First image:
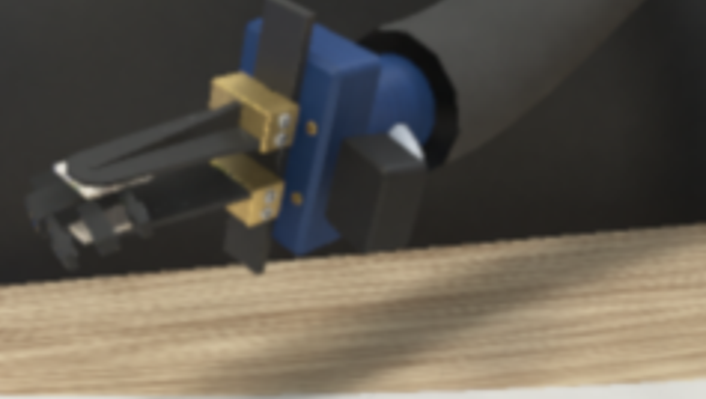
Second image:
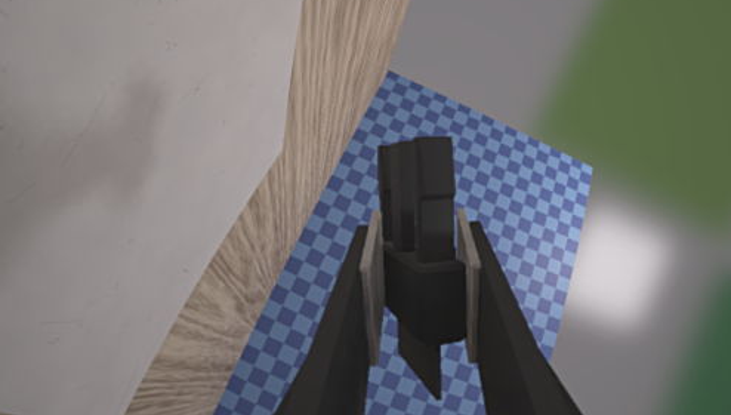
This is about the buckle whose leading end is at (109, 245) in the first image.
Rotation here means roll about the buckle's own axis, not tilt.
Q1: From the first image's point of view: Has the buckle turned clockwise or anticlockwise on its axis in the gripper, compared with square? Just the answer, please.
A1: anticlockwise
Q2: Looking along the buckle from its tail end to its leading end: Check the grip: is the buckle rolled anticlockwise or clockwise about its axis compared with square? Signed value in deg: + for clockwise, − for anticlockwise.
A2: 19
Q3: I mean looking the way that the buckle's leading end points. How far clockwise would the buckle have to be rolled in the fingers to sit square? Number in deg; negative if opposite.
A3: -19
